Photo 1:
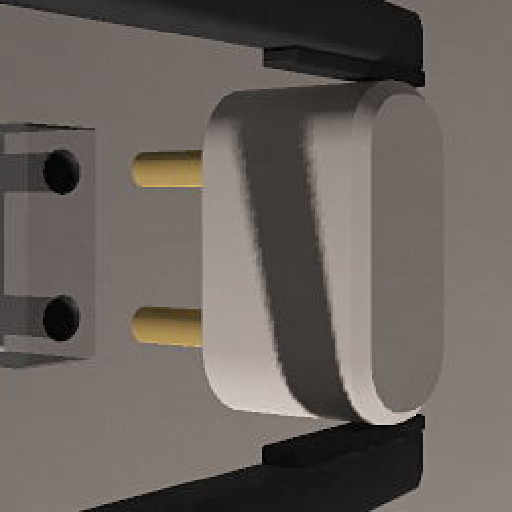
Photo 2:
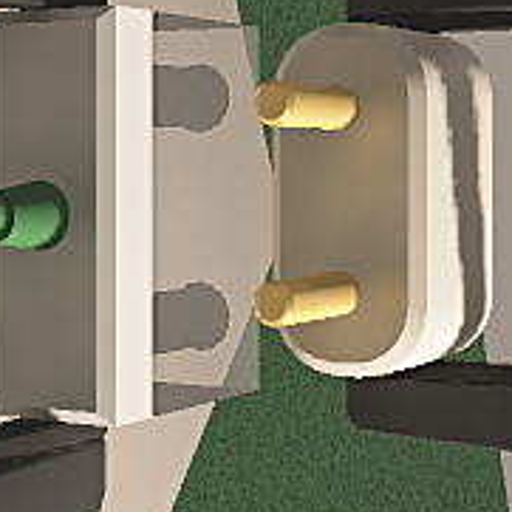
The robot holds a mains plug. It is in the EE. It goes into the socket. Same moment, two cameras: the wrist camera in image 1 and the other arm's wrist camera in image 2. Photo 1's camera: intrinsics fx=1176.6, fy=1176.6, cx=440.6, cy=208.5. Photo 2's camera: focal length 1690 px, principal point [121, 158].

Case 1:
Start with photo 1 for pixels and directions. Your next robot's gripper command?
It's lined up and straight, so slide it straight in.
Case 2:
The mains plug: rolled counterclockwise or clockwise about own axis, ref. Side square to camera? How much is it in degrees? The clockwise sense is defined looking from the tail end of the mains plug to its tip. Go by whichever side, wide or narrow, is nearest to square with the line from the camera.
Counterclockwise, 2°
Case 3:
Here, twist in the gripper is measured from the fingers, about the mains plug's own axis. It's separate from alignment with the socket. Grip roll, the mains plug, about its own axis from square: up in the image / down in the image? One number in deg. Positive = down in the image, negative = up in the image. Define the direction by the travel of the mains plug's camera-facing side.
0
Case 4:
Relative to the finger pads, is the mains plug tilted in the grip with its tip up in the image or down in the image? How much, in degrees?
0°
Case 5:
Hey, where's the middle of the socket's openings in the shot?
[62, 245]
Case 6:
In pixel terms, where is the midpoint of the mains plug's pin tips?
[141, 246]
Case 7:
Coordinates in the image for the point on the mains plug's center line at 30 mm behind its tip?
[339, 250]
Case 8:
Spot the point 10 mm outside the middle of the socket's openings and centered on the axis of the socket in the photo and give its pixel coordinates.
[117, 246]
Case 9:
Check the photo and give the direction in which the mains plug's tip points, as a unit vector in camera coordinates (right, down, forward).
[-0.86, 0.00, 0.51]
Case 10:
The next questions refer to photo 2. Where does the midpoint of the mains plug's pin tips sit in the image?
[271, 203]
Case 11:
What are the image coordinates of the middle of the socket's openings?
[199, 207]
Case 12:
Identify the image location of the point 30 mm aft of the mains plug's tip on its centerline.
[392, 197]
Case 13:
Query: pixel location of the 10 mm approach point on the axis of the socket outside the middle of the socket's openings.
[251, 204]
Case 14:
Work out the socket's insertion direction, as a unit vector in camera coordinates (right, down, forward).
[-0.52, 0.00, -0.85]
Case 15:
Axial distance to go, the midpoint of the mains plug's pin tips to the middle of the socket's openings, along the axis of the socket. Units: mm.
14.2 mm
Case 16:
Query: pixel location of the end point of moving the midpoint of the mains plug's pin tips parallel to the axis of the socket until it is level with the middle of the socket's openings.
[199, 207]
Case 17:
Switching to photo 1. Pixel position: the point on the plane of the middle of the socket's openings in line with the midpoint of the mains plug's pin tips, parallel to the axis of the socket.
[62, 245]
